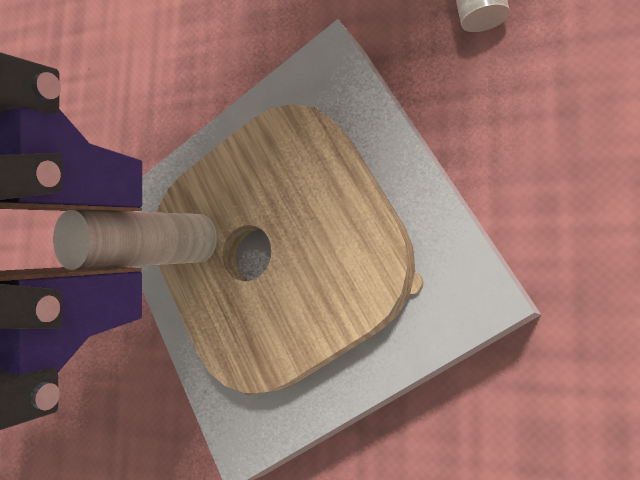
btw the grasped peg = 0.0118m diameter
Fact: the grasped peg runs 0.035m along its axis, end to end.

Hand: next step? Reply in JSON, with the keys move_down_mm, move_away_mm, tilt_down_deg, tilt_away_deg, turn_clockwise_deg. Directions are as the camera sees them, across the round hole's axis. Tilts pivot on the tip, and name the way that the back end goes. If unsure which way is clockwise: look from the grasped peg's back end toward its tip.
{"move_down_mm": 0.9, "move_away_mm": -13.2, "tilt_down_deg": -10, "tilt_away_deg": -8, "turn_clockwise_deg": 0}

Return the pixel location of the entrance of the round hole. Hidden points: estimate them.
(246, 253)

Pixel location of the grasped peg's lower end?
(198, 238)

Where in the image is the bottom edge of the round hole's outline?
(239, 280)

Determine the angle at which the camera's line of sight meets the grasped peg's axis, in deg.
44

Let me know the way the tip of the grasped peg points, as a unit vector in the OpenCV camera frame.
[0.55, 0.00, 0.83]

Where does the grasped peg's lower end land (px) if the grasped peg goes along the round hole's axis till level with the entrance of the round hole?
(202, 238)

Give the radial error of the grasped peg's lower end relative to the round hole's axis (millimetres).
13.2
